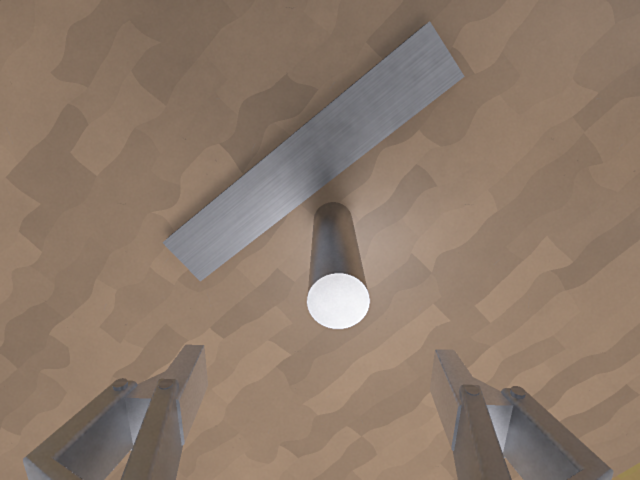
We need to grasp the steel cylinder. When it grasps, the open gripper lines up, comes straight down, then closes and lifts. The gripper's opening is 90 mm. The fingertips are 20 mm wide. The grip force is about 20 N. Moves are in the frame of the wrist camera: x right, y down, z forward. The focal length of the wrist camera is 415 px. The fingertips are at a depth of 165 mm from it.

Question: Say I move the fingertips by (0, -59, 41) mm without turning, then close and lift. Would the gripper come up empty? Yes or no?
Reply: Yes
